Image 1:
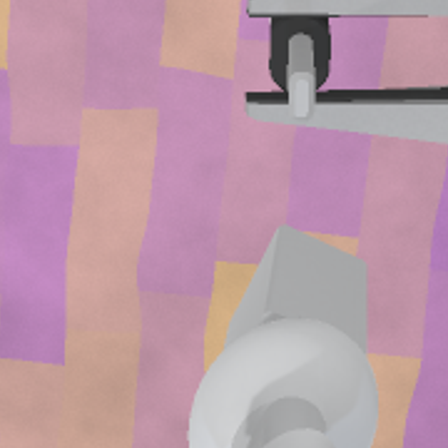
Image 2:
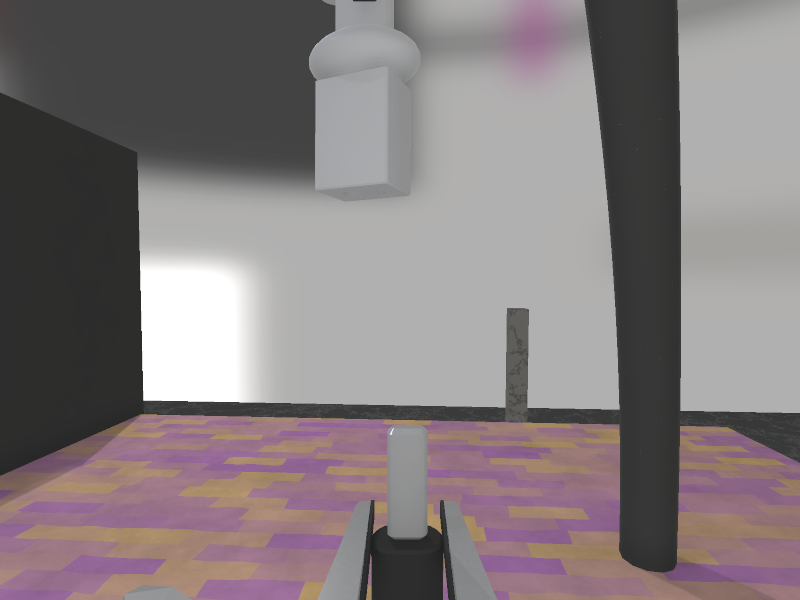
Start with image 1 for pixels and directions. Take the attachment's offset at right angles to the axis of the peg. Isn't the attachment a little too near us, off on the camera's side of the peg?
No

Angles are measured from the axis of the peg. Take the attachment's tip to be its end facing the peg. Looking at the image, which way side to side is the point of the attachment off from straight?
Right

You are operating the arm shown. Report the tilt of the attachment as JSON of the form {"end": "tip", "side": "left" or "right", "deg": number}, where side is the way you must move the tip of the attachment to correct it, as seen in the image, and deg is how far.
{"end": "tip", "side": "left", "deg": 4}

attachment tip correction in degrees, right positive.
-4

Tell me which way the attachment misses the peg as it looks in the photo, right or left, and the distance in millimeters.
Left, 1.4 millimeters

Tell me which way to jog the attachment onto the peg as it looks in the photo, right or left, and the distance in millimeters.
Right, 1.4 millimeters

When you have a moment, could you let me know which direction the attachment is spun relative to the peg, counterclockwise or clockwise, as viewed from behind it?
Clockwise

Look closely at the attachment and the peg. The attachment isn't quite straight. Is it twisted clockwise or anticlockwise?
clockwise
